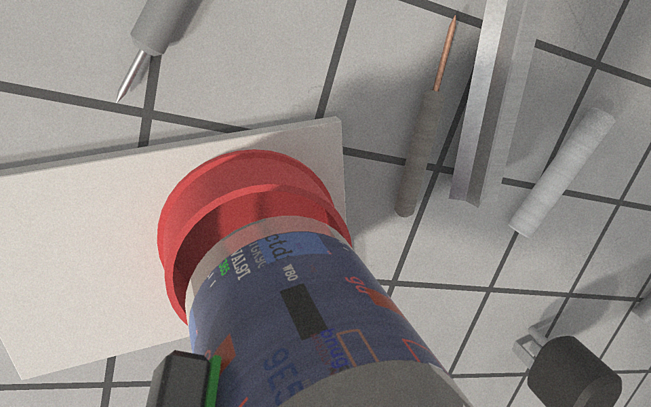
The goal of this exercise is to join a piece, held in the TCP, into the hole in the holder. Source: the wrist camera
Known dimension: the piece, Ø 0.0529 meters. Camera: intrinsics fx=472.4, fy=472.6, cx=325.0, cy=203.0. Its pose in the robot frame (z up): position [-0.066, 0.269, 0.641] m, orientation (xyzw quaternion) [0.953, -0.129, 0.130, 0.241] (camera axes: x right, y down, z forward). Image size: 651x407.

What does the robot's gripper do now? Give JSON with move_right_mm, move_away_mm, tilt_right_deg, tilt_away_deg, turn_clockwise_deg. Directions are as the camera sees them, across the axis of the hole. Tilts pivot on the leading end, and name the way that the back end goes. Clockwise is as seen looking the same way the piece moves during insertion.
{"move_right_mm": -0.9, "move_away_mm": -1.3, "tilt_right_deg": -2, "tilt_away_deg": -2, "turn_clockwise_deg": 0}
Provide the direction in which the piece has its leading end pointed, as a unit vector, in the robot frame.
[-0.04, 0.03, -1.00]
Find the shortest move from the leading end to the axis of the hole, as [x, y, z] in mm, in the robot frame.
[-1.0, 1.2, 0.0]
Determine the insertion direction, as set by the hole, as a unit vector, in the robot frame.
[0.00, 0.00, -1.00]
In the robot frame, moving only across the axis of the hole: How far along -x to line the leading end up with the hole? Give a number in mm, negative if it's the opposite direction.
1.0
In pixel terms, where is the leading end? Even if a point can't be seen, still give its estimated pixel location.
(274, 289)
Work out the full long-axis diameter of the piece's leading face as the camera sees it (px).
163
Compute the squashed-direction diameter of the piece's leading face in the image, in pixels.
124
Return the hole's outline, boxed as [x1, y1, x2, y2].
[173, 191, 345, 340]
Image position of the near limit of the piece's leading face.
(250, 225)
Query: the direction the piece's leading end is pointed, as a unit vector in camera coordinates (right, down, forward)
[-0.35, -0.44, 0.83]
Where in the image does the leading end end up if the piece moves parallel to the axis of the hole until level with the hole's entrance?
(268, 272)
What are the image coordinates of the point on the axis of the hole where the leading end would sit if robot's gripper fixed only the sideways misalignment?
(270, 287)
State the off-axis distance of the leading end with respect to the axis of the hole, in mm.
1.6
